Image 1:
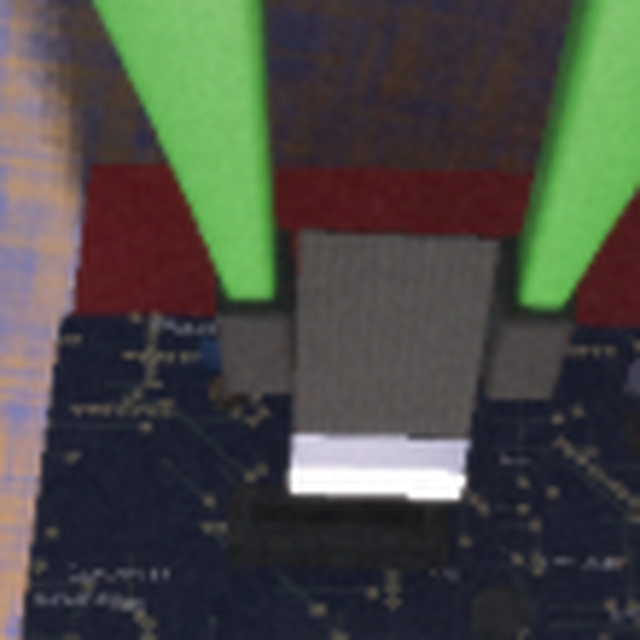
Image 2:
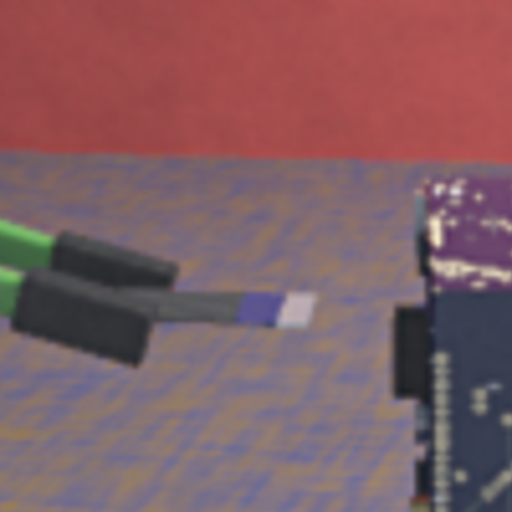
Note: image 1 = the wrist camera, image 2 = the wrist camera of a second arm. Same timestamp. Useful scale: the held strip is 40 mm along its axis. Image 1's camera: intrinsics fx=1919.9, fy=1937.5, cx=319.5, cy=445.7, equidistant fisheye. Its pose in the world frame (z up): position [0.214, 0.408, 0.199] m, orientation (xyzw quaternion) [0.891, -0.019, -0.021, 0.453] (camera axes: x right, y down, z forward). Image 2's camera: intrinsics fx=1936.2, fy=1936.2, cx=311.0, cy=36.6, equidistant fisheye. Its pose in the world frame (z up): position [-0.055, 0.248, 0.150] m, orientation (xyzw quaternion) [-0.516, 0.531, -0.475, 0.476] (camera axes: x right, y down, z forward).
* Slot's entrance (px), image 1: (338, 513)
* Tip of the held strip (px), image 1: (375, 490)
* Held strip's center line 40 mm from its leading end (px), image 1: (399, 236)
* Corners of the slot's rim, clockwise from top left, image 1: (253, 504), (423, 507), (424, 522), (252, 519)
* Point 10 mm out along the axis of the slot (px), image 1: (340, 459)
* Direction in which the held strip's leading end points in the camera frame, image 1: [-0.03, 0.57, 0.82]
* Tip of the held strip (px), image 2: (311, 310)
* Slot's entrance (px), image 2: (392, 350)
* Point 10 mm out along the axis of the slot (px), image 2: (320, 350)
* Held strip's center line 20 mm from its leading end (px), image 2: (169, 305)
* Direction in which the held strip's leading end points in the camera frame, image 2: [1.00, 0.02, -0.07]
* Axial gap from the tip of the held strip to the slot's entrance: 11.4 mm
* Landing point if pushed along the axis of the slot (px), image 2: (392, 310)
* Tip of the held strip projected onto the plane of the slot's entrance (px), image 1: (371, 551)
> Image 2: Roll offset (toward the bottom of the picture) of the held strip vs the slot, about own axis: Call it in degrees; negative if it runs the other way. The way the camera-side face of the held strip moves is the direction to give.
0
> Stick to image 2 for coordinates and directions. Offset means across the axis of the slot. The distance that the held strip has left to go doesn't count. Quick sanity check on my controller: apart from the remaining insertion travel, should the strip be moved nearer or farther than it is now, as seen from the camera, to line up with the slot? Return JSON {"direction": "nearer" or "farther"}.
{"direction": "nearer"}
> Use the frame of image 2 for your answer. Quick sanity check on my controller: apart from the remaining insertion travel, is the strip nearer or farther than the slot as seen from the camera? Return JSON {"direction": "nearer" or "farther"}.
{"direction": "farther"}
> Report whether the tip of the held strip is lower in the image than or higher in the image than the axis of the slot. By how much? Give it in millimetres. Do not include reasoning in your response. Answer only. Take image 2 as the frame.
Higher, 5.6 mm
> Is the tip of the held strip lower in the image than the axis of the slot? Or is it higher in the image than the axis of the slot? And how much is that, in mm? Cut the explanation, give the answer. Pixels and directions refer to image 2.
Higher, 5.6 mm
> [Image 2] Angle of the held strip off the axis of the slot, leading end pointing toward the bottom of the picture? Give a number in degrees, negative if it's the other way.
2
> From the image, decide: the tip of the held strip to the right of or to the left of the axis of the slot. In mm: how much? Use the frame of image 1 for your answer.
Right, 3.8 mm
